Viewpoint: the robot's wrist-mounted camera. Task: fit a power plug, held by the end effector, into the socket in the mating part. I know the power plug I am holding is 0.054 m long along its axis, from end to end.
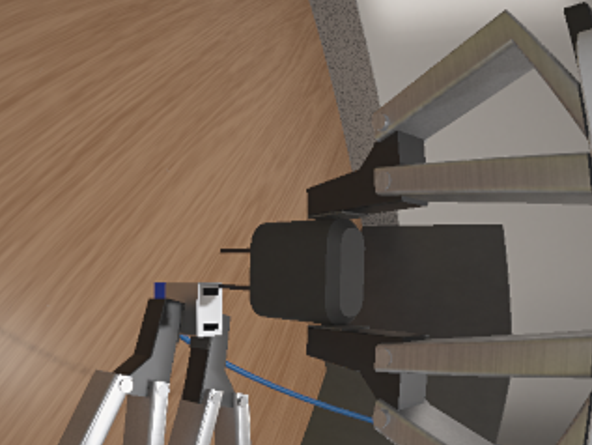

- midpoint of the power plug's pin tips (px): [225, 268]
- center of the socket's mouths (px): [210, 309]
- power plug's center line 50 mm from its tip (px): [340, 272]
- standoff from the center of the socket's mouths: 0.002 m
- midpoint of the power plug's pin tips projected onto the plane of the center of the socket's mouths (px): [221, 268]
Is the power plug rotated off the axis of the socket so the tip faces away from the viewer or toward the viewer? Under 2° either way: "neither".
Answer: neither
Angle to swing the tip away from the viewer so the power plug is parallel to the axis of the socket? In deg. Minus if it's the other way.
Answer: 0
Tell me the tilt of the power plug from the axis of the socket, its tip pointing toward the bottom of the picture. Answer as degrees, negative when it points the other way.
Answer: -2
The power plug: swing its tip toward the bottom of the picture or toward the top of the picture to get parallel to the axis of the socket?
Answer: down
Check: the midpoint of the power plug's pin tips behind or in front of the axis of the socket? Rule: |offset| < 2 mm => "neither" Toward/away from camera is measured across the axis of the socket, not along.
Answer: behind
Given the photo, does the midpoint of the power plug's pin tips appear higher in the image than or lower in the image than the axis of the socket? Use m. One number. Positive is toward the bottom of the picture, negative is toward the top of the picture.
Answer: -0.015
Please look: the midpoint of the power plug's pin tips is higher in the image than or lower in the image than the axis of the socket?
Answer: higher
